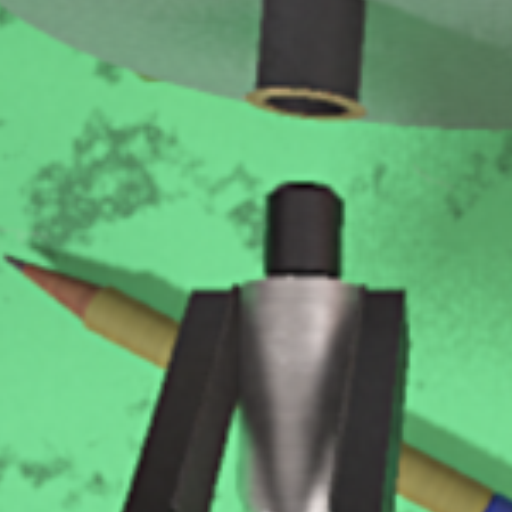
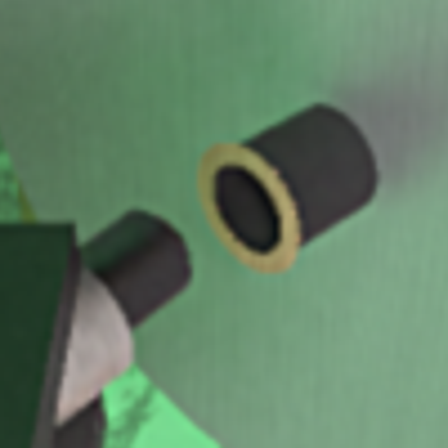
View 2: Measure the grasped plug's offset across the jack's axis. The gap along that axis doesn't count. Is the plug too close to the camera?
No.
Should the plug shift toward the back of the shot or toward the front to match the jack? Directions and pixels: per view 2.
Toward the front
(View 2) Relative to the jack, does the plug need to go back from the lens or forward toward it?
Forward toward the lens, 1.5 mm.
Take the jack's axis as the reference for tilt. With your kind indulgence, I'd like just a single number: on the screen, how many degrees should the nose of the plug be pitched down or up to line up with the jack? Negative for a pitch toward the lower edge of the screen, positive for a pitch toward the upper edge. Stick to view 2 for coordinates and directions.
-6°
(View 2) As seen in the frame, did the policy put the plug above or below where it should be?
Above
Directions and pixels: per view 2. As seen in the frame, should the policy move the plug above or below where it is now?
Below
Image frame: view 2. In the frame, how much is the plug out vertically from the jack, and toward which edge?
1.3 mm, toward the top edge
